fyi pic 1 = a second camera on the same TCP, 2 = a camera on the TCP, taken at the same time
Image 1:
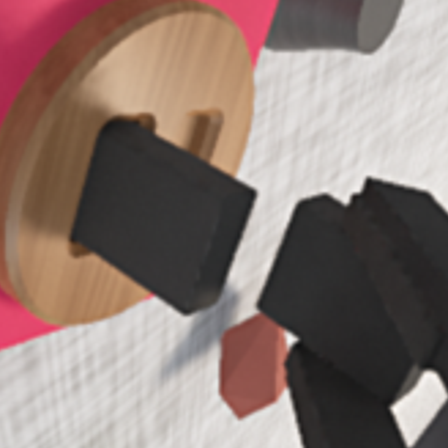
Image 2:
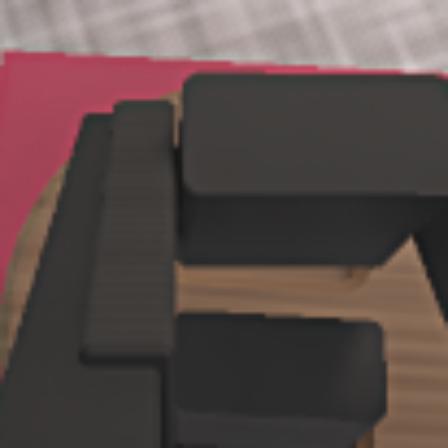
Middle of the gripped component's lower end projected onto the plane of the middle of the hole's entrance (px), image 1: [162, 175]
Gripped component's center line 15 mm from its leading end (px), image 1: [358, 296]
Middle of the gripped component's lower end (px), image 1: [290, 250]
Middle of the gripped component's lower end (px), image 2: [280, 218]
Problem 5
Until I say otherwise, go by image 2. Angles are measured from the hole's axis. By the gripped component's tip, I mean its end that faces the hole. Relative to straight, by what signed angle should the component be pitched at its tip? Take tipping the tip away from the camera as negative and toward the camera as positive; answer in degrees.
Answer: +3°
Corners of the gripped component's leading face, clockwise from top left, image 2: [174, 169], [382, 171], [389, 269], [174, 268]
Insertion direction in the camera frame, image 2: [0.00, 0.43, 0.90]
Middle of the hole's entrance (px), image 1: [185, 173]
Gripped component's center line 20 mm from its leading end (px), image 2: [304, 167]
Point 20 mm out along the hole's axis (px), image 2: [278, 180]
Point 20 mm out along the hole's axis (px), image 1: [264, 219]
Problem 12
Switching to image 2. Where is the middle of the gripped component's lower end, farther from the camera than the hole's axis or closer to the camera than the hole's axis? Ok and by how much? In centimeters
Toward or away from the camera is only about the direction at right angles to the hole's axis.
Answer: 0.78 cm closer
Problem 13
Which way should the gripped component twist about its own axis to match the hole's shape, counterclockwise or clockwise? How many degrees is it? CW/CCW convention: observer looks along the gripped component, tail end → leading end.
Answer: 3 deg clockwise
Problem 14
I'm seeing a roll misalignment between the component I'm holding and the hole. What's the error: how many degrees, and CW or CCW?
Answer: 3° CCW
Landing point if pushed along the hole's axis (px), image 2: [261, 287]
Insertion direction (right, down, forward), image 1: [-0.72, -0.45, 0.53]
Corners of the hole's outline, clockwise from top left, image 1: [185, 120], [220, 117], [185, 222], [150, 231]
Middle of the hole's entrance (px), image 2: [266, 229]
